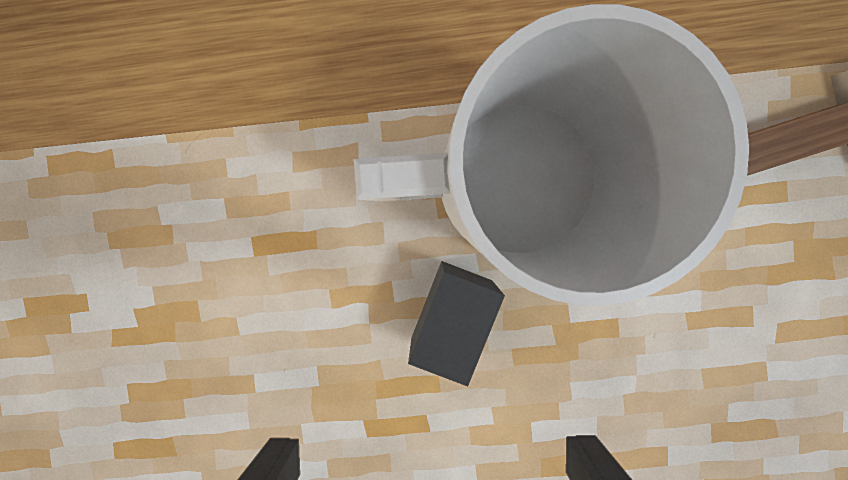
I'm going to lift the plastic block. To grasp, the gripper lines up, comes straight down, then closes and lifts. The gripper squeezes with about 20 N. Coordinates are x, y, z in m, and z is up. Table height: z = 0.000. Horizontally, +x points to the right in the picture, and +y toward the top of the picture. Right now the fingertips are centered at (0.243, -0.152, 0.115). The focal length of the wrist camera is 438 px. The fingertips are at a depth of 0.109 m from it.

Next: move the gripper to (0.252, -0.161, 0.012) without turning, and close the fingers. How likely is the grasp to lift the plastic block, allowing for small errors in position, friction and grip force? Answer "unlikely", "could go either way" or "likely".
could go either way

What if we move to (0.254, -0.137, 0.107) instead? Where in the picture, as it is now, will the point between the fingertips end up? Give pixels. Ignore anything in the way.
(471, 383)

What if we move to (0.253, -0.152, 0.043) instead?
(455, 355)
